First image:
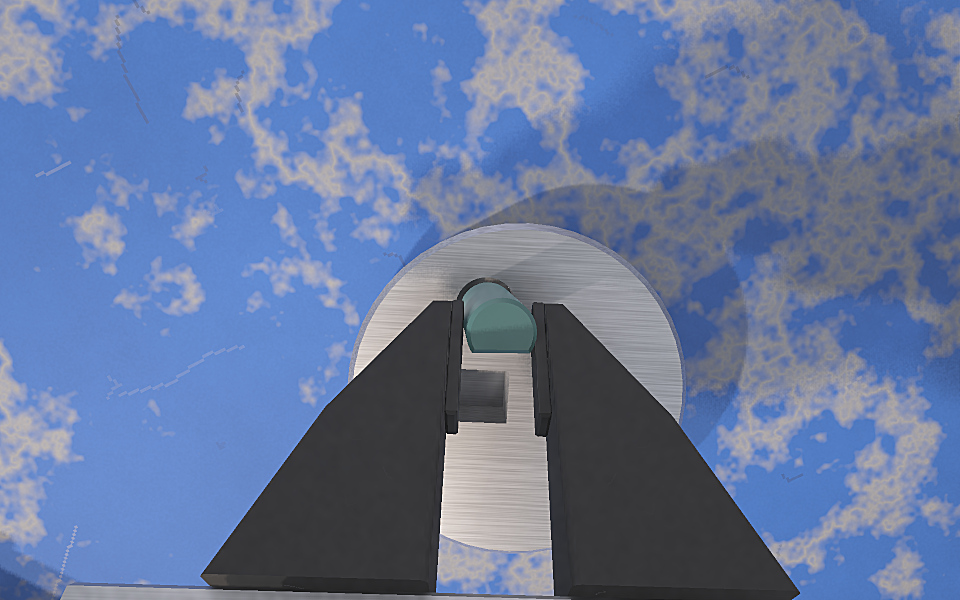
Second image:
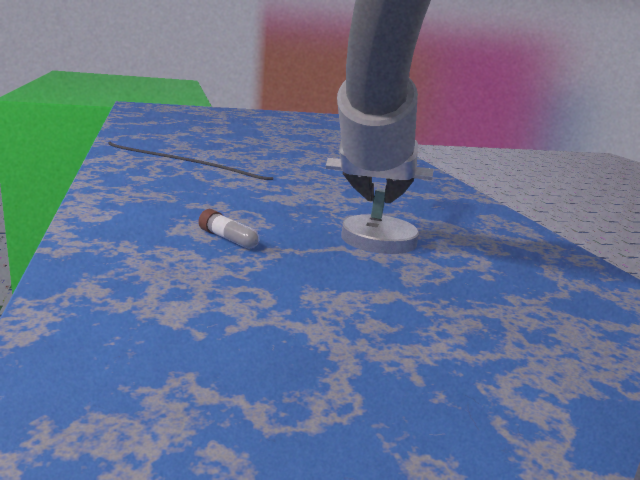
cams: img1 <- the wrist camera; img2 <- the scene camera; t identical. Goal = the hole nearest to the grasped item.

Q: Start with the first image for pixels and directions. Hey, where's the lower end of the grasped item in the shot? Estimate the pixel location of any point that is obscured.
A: (487, 309)
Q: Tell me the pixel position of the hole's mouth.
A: (486, 308)
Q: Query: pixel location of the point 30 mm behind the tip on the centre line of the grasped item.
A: (502, 333)
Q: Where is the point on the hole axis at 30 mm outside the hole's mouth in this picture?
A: (493, 331)
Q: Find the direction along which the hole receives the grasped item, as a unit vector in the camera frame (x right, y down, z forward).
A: [-0.03, -0.12, 0.99]
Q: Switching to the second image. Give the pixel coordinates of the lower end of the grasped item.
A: (376, 217)
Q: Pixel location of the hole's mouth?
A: (375, 219)
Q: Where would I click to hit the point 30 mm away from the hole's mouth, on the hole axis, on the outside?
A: (379, 192)
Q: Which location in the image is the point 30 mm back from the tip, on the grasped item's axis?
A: (380, 190)
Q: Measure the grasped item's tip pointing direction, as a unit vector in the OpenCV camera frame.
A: [-0.13, 0.93, 0.35]
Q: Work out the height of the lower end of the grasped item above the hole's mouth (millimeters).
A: 2.0 mm
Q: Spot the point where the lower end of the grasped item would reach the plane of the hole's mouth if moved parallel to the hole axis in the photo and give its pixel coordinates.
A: (375, 219)
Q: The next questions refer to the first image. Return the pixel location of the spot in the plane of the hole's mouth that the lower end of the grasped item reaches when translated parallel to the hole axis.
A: (486, 308)
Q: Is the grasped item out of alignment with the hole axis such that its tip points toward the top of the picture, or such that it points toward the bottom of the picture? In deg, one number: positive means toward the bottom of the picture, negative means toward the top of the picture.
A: 0
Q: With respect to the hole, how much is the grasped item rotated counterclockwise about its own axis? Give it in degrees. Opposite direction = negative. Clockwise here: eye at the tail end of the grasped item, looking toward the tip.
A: 2
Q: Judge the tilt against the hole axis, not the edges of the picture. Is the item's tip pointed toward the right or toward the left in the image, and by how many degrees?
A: Toward the left, 2°
